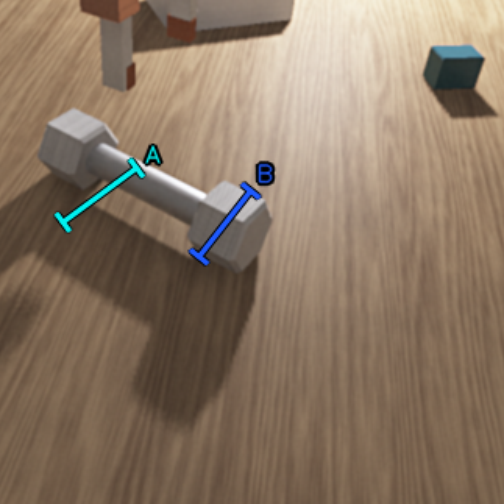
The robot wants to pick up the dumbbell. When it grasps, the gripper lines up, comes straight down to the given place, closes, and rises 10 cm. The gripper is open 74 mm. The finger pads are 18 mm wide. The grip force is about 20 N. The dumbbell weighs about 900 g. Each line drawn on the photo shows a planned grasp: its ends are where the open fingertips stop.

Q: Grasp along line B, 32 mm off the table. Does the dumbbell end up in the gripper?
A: No
